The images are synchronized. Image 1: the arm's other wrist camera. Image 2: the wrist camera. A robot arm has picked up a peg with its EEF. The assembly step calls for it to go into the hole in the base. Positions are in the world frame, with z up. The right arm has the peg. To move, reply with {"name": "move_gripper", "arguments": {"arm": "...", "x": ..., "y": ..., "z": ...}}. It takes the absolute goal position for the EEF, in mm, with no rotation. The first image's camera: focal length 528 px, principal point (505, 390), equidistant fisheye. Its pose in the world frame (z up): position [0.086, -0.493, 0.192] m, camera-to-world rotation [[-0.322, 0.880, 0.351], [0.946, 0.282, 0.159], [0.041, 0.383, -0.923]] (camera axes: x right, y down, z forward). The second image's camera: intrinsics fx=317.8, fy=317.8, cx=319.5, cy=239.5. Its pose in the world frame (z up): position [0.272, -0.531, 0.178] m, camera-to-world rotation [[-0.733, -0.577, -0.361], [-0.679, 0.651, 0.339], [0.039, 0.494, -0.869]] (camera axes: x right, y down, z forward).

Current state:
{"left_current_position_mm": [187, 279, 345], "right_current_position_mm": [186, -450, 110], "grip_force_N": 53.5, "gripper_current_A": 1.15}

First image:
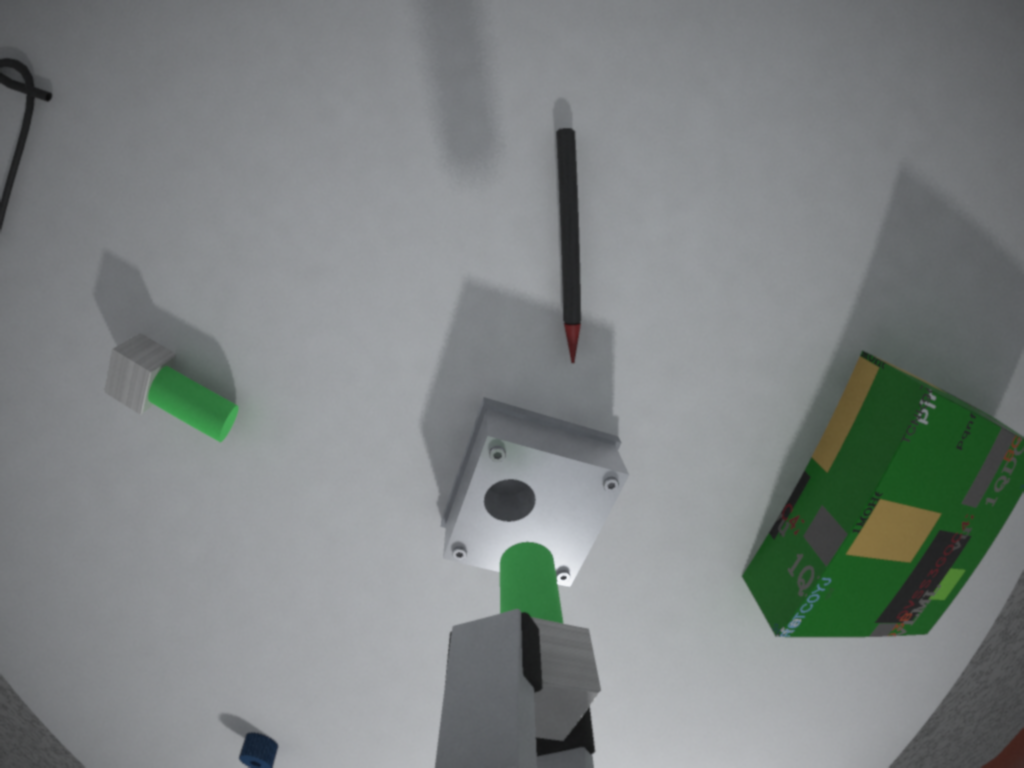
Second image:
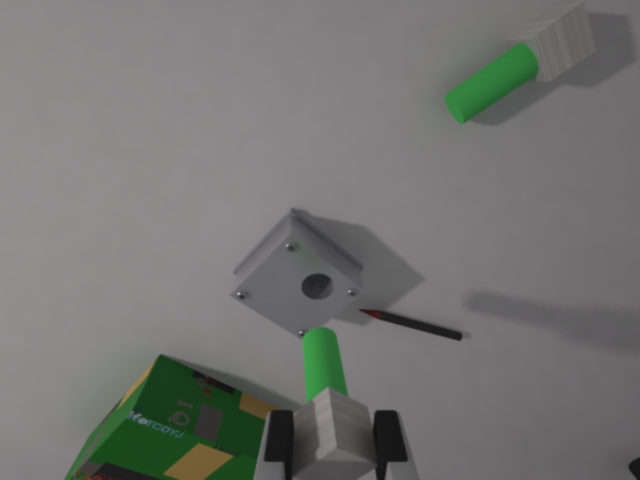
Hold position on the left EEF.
{"name": "move_gripper", "arguments": {"arm": "left", "x": 187, "y": 279, "z": 345}}

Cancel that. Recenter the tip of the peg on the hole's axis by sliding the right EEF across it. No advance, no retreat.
{"name": "move_gripper", "arguments": {"arm": "right", "x": 188, "y": -453, "z": 110}}
